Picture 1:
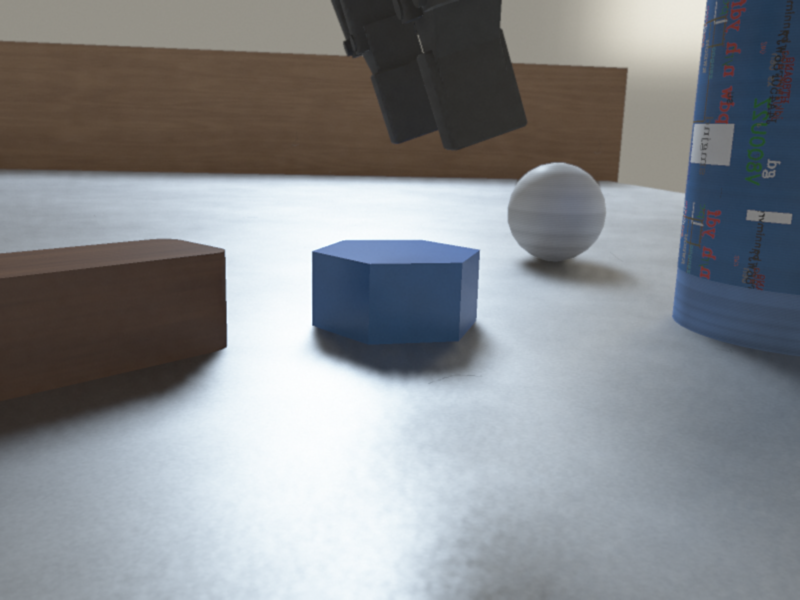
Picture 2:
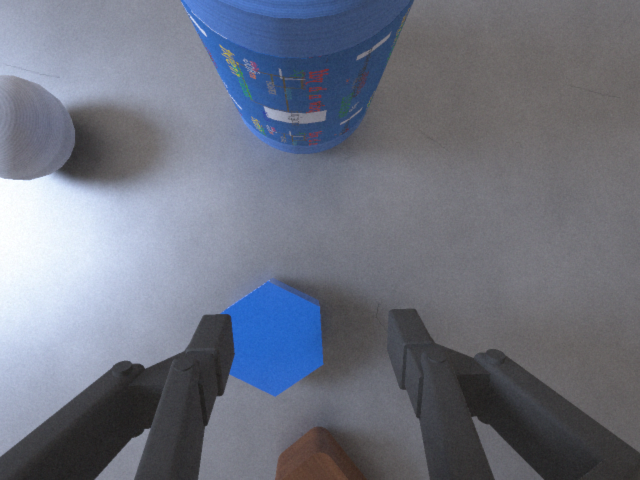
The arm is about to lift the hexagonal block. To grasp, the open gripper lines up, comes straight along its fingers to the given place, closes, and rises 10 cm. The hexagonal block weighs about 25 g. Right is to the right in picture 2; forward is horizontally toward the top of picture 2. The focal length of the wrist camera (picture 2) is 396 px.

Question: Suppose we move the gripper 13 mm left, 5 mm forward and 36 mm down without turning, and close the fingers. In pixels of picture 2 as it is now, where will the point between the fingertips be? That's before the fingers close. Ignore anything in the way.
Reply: [278, 302]

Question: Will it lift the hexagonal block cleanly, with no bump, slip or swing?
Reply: Yes
